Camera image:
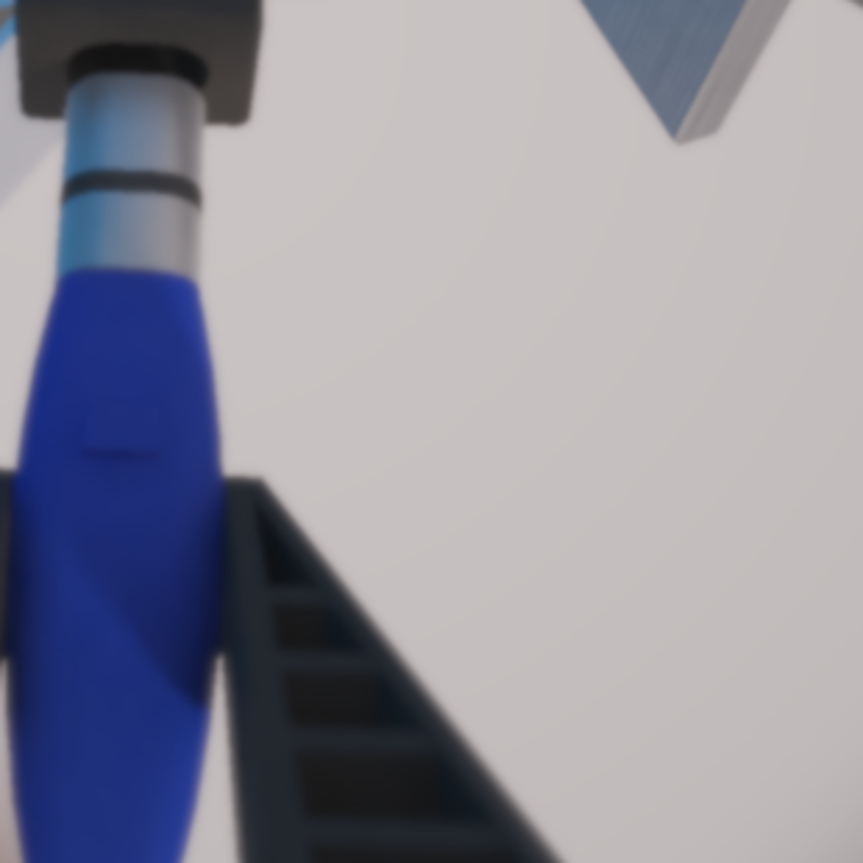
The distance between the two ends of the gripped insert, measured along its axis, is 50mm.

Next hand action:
It's lined up and straight, so slide it straight in.

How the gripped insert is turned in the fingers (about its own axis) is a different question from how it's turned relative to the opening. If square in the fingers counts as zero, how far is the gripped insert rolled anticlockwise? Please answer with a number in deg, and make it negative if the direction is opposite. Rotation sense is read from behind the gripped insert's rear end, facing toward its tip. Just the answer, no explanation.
0

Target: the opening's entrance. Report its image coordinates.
(136, 72)

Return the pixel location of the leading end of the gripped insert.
(135, 99)

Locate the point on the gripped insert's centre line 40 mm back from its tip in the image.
(109, 695)

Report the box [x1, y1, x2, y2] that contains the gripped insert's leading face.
[71, 73, 200, 125]

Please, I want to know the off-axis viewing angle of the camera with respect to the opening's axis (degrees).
55 degrees

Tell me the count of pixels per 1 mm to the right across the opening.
14.1

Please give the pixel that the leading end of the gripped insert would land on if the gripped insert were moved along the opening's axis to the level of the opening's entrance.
(136, 74)

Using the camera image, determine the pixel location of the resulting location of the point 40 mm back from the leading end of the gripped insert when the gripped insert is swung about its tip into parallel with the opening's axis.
(114, 696)

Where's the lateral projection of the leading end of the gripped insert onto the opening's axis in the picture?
(136, 98)
